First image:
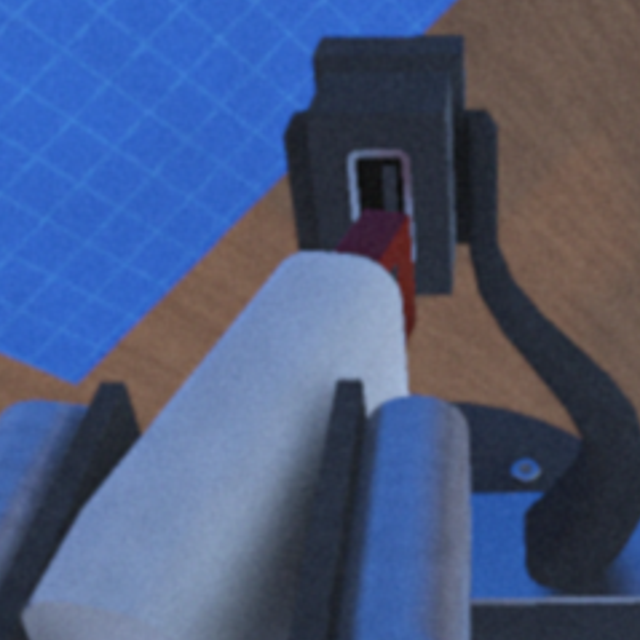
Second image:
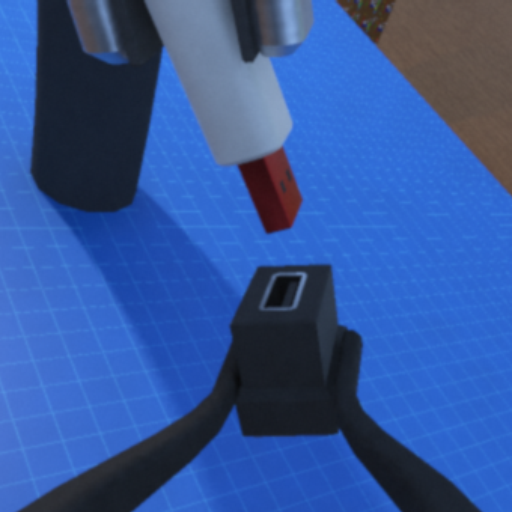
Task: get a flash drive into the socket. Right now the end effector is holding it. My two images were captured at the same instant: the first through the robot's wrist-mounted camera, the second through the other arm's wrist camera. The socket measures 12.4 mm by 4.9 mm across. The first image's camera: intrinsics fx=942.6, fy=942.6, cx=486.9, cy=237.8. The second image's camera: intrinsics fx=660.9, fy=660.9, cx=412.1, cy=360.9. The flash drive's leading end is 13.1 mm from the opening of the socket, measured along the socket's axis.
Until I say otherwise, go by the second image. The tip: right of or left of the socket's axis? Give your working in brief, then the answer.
Tip at (285, 217), socket at (283, 290)
Gap along the axis ≈ 13.1 mm
Pushed straight in, it lands at (296, 288)
Its miss has a component of 12.7 px right
Scale that way ≈ 5.81 px/mm
Offset = 12.7 / 5.81 = 2.2 mm
=> Right
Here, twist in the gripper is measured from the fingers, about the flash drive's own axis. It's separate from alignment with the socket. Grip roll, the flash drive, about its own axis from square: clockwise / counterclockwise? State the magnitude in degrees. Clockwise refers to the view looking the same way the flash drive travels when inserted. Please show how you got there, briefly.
Across its tip, its midline runs from (272, 220) to (298, 213)
Square in the fingers, that would run from (272, 220) to (298, 213)
So it's rolled about 0°
=> 0°
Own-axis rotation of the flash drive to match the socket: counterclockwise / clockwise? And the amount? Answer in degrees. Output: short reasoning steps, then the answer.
Across its tip, its midline runs from (272, 220) to (298, 213)
Matched to the socket, that would run from (272, 220) to (298, 213)
So it's rolled about 0°
=> 0°
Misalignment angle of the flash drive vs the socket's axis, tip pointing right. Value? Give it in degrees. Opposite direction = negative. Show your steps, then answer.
Tip at (285, 217)
30 mm back along its center line: (207, 19)
If it were straight, that would be at (254, 11)
The difference has a component of 48.4 px left
At about 7.35 px/mm, that's 48.4 / 7.35 = 6.6 mm
Its back end leans asin(6.6 / 30) = 13° that way, so its tip points right
=> 13
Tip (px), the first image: (391, 267)
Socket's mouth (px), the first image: (382, 211)
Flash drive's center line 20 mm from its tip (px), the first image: (309, 402)
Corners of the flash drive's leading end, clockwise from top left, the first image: (362, 207), (411, 211), (417, 324), (372, 319)
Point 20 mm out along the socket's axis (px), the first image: (360, 315)
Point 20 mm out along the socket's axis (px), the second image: (265, 177)
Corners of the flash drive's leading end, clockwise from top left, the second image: (279, 207), (303, 200), (292, 228), (265, 235)
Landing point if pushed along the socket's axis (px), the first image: (401, 204)
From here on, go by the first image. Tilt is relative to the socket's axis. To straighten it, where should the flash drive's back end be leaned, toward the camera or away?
It should be leaned toward the camera.
